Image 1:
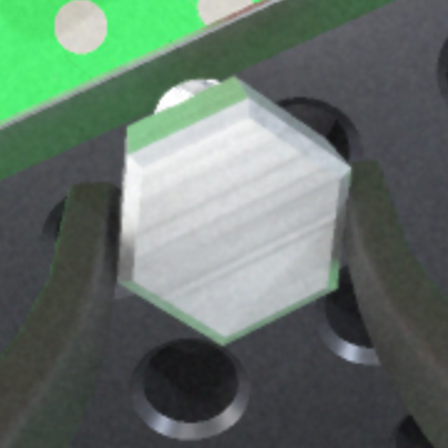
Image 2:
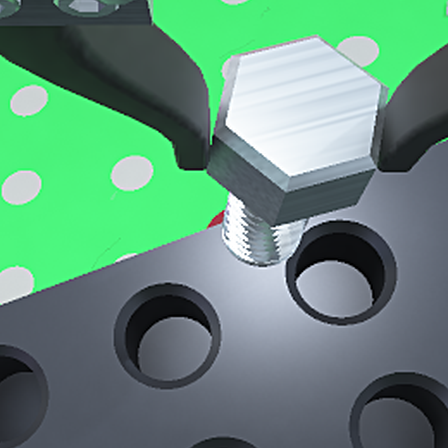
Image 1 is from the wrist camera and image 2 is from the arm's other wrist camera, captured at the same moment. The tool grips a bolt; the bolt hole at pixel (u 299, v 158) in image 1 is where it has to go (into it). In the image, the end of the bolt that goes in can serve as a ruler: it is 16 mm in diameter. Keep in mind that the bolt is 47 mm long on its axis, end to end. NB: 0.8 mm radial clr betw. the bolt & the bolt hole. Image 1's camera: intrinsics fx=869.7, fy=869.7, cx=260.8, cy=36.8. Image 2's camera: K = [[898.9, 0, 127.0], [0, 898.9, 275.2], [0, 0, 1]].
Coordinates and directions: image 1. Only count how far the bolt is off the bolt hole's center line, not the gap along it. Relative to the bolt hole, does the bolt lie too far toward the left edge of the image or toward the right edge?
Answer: It lies too far toward the left edge.

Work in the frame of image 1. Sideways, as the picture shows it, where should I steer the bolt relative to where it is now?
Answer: Further right

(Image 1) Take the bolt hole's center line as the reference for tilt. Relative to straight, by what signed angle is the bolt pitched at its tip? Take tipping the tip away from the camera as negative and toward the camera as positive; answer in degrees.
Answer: -7°

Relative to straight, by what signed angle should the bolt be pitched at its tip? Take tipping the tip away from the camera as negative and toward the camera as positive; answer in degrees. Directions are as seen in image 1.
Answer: +7°

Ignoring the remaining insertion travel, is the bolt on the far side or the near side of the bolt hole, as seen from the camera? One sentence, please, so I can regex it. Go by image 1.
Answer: It is on the near side.

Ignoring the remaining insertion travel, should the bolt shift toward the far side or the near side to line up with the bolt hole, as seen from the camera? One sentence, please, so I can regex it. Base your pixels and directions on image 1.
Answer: It should shift toward the far side.

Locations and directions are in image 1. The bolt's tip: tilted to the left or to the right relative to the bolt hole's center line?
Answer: Left

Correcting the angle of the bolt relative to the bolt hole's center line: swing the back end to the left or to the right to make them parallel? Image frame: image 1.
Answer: Left

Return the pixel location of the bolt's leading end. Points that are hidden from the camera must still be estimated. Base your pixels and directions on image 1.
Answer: (200, 124)

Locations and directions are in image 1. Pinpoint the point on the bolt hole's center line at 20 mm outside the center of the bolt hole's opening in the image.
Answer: (308, 215)

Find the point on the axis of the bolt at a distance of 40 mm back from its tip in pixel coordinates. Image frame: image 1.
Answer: (229, 208)

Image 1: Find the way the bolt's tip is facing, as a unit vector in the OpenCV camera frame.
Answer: [-0.16, -0.15, 0.98]

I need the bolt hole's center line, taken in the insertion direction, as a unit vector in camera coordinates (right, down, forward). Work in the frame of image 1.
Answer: [-0.02, -0.27, 0.96]

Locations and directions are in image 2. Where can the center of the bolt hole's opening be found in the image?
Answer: (340, 271)

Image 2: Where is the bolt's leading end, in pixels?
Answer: (260, 232)

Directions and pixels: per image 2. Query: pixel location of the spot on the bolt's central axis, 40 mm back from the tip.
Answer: (295, 128)

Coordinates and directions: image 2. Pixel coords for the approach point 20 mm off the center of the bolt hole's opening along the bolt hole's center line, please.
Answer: (350, 241)

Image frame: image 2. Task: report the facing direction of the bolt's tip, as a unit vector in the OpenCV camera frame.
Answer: [0.00, 0.37, 0.93]

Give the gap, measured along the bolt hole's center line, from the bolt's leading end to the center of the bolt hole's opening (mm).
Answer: 1 mm

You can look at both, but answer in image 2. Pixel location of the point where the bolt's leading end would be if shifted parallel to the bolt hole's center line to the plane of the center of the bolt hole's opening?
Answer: (260, 234)

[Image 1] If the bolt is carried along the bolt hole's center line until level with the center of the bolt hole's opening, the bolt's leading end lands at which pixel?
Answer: (200, 121)

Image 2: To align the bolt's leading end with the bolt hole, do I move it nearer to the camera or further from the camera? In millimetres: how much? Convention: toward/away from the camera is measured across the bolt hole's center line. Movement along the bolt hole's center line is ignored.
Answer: Nearer, 5 mm

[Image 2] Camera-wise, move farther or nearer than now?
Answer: Nearer
